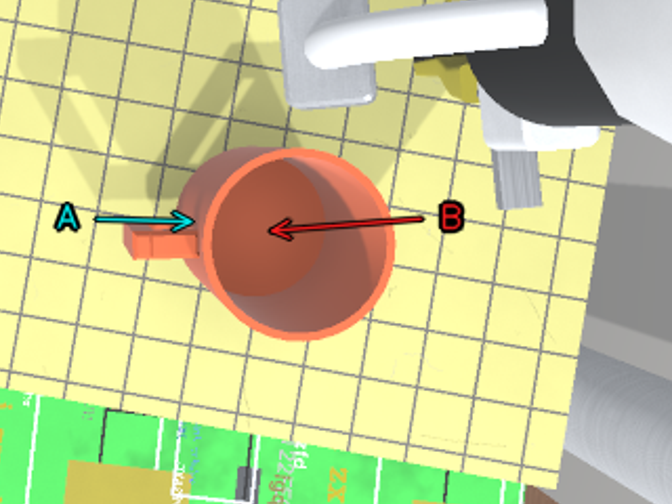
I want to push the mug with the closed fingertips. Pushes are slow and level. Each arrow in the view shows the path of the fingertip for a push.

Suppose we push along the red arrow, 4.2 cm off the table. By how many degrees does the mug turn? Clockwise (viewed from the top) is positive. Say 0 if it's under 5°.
0
